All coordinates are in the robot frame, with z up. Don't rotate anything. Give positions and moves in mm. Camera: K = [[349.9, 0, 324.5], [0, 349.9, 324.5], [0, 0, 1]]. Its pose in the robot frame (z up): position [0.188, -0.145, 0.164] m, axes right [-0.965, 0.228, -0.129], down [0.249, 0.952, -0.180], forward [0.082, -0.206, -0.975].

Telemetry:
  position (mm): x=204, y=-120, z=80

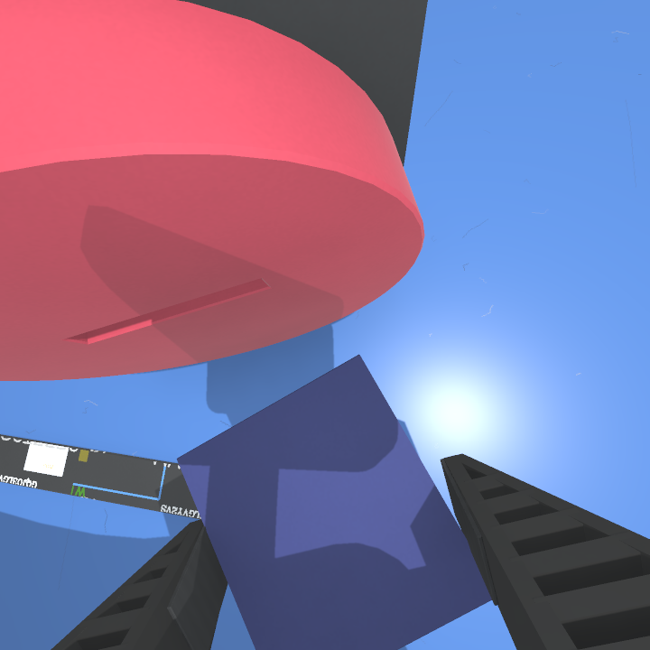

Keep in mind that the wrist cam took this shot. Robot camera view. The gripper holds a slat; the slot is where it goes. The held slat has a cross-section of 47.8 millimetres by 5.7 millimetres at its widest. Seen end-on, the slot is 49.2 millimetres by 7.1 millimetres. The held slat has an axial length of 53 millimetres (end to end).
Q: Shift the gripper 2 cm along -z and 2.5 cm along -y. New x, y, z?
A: x=204, y=-145, z=60
